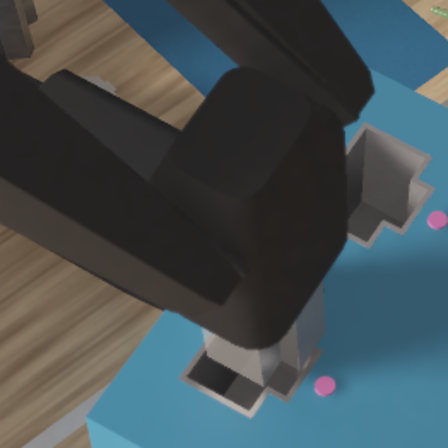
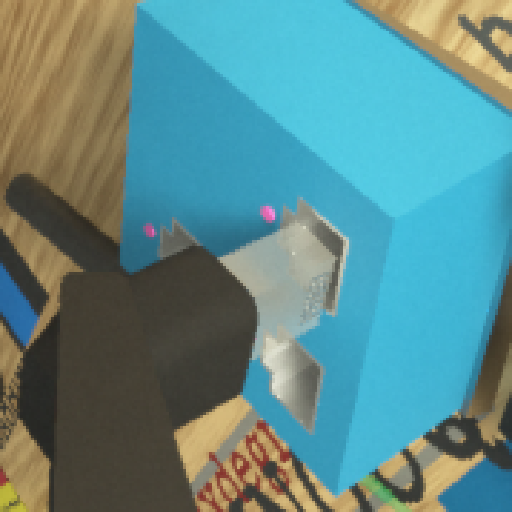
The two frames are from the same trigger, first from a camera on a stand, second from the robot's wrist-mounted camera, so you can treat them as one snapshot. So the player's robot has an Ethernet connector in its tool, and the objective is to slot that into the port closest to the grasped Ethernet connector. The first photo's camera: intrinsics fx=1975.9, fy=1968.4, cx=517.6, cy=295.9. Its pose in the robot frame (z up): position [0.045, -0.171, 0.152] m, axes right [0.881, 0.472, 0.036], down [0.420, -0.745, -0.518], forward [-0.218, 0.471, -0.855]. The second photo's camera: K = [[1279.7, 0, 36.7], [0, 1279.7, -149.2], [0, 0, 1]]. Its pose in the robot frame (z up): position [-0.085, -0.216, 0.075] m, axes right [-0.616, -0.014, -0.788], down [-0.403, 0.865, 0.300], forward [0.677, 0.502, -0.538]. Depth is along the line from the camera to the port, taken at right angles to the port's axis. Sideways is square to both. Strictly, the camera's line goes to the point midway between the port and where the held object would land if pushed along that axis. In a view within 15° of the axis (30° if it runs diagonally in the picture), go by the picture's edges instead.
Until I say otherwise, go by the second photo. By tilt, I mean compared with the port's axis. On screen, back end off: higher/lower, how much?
Higher, 3°
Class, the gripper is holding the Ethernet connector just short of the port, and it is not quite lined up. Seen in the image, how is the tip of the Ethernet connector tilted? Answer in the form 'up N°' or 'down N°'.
down 3°
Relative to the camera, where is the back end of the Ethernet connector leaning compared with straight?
Toward the camera
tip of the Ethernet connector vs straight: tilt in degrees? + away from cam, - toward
+4°
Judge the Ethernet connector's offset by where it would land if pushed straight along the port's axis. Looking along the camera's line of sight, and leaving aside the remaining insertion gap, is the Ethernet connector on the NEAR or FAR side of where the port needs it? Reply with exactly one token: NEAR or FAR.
FAR
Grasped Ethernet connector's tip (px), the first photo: (266, 326)
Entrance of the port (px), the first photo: (251, 347)
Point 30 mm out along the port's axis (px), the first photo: (246, 190)
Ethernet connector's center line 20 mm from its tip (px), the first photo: (255, 239)
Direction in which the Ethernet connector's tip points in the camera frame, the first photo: [-0.06, 0.42, 0.91]
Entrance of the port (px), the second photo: (317, 257)
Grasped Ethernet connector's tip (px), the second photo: (309, 272)
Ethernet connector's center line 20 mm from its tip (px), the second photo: (185, 335)
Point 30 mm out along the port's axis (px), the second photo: (122, 370)
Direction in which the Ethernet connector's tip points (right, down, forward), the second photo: [0.83, -0.19, 0.52]
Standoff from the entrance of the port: 1 mm
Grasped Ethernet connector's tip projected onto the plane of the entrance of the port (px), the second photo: (313, 270)
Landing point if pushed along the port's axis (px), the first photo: (266, 329)
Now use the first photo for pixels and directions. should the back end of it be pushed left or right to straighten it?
right
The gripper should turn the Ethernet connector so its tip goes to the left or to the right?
So the tip goes to the left.
